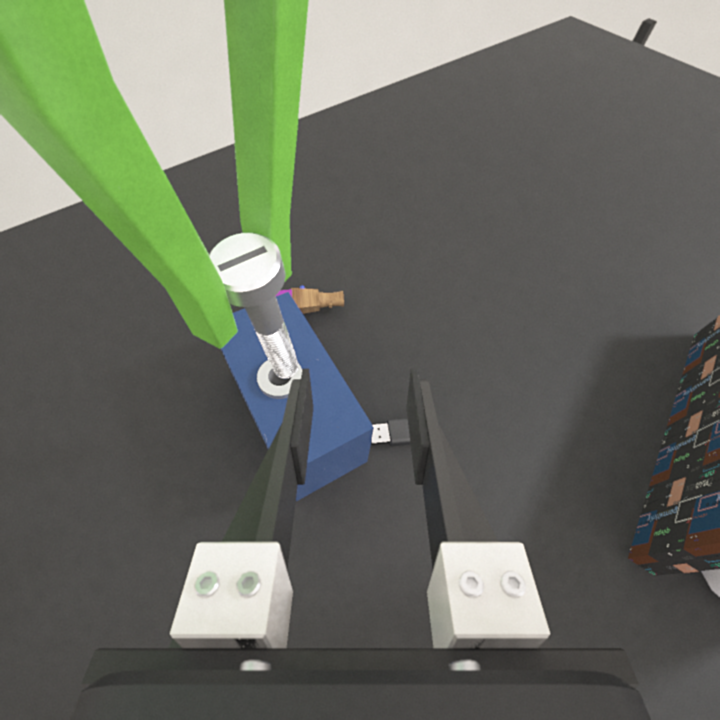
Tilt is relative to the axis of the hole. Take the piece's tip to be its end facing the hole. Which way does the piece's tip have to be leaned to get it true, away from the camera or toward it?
Toward
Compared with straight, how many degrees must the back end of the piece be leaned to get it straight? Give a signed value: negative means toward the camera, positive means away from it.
+4°
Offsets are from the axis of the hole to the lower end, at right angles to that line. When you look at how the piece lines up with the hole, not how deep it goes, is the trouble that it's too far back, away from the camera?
No
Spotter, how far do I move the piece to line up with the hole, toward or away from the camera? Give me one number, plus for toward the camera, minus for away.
-10 mm
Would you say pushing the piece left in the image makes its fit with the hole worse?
No
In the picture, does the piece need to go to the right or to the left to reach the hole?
It needs to go to the left.
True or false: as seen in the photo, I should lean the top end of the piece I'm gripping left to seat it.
False
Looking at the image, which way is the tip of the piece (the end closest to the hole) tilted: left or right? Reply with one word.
right
